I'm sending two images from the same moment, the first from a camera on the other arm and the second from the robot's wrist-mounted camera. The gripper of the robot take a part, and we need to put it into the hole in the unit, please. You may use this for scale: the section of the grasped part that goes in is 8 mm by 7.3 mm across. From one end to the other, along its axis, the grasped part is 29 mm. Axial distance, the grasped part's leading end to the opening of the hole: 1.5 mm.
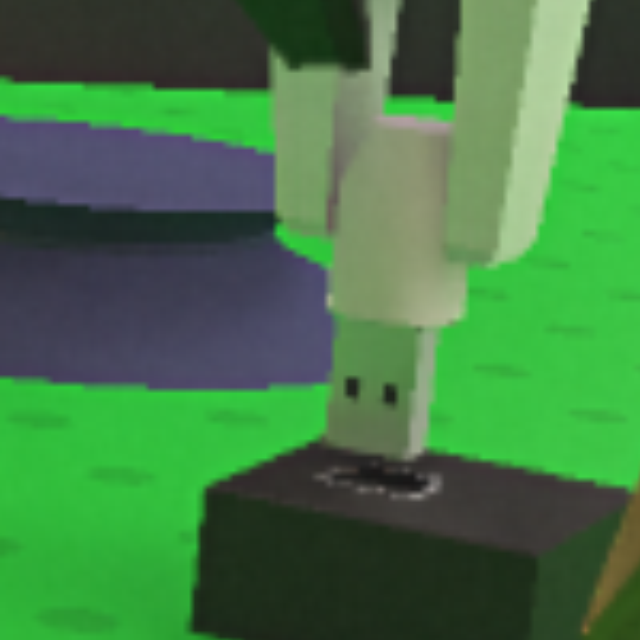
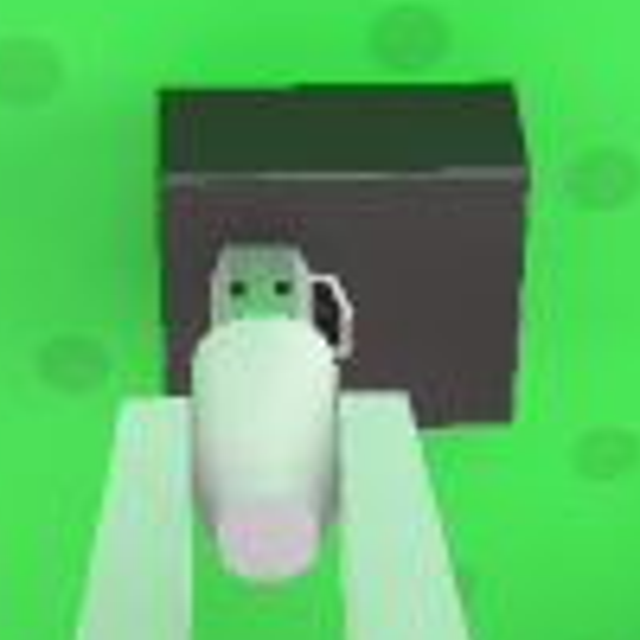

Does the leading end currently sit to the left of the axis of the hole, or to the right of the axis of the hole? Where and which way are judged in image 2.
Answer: Left
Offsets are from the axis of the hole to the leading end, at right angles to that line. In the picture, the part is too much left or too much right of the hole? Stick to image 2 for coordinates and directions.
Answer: Too much left
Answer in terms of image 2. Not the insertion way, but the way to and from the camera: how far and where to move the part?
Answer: 5.4 mm farther from the camera
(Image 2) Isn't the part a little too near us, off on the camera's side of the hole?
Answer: Yes
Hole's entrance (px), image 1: (384, 480)
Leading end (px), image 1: (380, 447)
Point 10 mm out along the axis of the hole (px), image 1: (396, 369)
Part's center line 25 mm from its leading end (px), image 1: (410, 171)
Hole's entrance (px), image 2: (293, 316)
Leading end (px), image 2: (260, 279)
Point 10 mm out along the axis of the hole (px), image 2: (297, 396)
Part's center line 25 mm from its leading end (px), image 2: (266, 495)
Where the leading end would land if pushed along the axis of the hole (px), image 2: (260, 267)
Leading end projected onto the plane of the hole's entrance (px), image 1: (378, 464)
